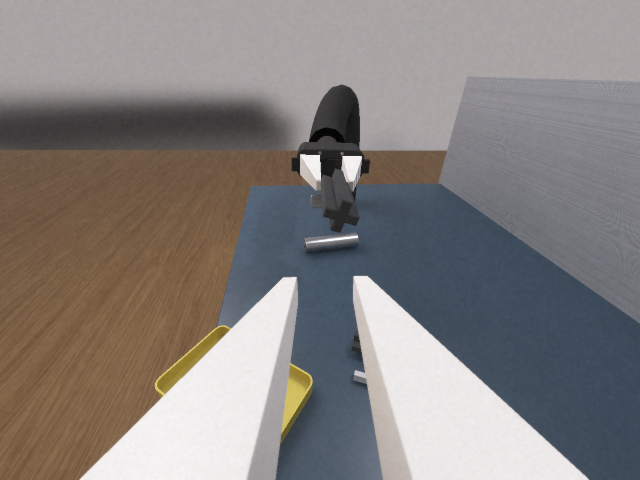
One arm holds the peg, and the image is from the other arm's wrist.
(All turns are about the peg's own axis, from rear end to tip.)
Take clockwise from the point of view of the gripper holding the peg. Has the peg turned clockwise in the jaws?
no
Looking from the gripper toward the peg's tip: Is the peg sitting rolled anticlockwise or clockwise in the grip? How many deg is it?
anticlockwise, 16°
